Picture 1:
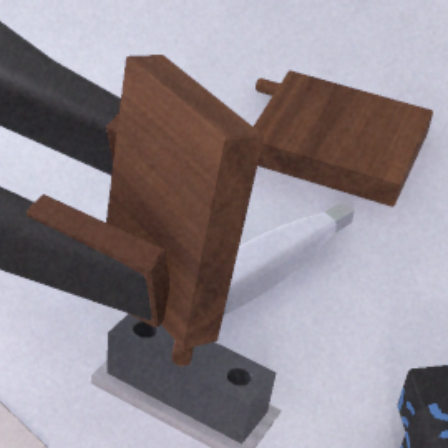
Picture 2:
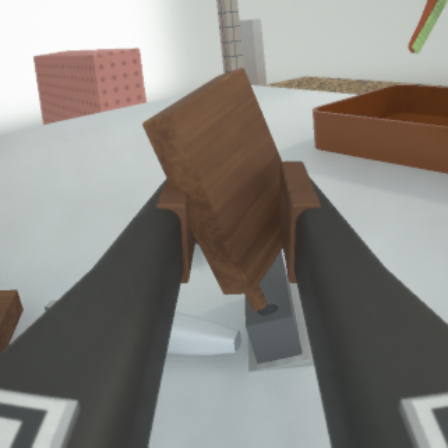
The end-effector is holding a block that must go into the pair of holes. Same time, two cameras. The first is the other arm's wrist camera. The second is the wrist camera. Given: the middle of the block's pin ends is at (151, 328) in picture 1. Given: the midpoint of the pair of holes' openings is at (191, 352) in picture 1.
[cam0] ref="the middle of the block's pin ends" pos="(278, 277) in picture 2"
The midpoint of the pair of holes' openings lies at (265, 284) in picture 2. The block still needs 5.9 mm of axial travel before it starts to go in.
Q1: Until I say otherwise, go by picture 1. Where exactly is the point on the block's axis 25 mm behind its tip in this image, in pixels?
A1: (169, 225)

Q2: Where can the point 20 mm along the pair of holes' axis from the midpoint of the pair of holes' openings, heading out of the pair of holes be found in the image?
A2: (200, 280)

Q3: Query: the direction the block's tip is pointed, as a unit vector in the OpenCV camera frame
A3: [-0.18, 0.76, 0.63]

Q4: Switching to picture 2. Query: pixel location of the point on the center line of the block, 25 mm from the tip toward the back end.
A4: (241, 193)

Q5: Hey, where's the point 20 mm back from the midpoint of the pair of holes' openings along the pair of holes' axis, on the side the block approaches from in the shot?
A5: (247, 221)

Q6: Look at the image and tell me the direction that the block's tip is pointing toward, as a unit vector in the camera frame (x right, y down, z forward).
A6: [0.38, 0.91, 0.18]

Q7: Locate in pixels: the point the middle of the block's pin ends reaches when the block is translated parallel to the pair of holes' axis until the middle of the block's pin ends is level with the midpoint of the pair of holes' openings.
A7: (283, 296)

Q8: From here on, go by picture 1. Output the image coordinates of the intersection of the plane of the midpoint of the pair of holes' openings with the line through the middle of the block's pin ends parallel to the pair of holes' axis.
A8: (150, 348)

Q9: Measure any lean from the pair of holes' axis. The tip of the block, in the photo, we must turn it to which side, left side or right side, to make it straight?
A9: right

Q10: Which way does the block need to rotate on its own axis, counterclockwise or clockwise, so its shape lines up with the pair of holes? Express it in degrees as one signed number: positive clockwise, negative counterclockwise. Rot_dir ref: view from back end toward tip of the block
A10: -28

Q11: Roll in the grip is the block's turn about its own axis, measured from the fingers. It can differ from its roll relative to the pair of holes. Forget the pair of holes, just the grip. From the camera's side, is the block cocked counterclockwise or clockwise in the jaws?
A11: clockwise

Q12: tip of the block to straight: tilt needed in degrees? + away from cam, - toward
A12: +7°

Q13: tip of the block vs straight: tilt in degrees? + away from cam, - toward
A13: -7°

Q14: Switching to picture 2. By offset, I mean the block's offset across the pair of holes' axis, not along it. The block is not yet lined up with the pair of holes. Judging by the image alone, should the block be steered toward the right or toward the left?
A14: Toward the left

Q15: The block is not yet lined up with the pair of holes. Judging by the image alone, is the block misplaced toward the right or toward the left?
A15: Toward the right
